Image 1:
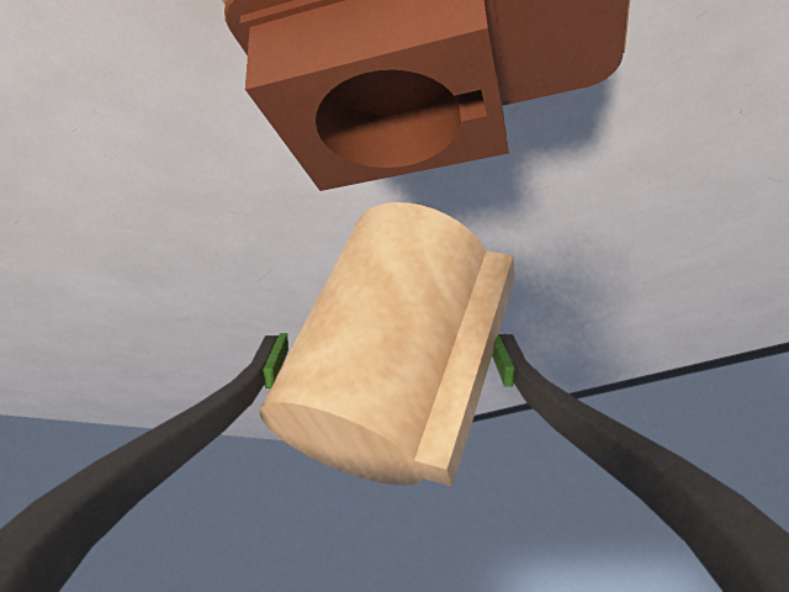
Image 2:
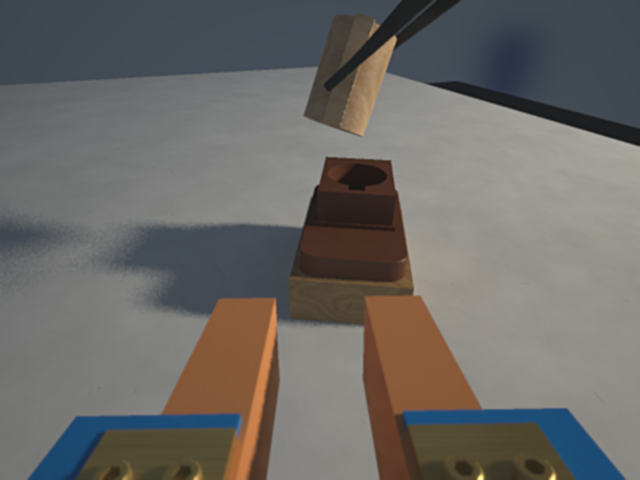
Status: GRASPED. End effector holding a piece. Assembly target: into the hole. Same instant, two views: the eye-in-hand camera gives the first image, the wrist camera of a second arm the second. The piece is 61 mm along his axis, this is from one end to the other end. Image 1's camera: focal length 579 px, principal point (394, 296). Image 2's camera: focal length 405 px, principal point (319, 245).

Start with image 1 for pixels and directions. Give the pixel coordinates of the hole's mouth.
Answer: (388, 124)
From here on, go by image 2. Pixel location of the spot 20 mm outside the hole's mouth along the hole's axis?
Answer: (359, 146)
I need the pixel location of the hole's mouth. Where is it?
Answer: (357, 174)
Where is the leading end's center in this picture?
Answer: (333, 126)
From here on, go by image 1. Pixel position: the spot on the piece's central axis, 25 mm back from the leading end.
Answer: (391, 323)
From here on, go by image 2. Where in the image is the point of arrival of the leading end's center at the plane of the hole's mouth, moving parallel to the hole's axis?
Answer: (331, 174)
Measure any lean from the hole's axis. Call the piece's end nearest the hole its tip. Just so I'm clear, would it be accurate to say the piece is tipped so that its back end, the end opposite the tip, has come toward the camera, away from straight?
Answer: No
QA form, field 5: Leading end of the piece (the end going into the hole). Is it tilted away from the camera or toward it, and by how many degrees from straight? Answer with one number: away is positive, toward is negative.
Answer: -18.6°
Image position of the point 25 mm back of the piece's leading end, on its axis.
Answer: (345, 88)
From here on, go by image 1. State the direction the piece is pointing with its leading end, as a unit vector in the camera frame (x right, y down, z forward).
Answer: [0.34, -0.79, 0.52]
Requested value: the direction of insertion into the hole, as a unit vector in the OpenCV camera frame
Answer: [-0.04, -0.92, 0.39]
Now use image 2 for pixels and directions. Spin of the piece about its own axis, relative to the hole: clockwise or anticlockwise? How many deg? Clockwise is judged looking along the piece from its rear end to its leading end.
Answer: 2.4° clockwise
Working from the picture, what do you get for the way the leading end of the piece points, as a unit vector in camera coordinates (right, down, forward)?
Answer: [-0.31, 0.92, 0.24]
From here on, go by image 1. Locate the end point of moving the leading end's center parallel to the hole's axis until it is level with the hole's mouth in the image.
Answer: (414, 159)
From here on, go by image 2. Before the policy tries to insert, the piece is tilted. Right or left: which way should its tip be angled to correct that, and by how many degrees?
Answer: Right, 15.8 degrees
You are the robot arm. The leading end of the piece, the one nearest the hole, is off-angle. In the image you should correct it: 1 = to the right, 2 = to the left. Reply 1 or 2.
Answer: 1
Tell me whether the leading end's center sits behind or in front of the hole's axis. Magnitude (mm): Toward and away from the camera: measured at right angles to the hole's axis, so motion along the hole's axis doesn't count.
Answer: 2.6 mm in front
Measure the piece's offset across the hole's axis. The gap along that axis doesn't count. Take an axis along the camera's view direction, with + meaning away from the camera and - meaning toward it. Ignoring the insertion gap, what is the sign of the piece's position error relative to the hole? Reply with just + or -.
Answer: -
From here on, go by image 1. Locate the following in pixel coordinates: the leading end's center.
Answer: (420, 254)
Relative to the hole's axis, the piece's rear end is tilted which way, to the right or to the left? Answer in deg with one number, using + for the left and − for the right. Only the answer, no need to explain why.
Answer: 21.5
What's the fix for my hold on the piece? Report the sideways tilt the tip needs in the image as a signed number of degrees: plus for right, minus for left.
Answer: -21.5°
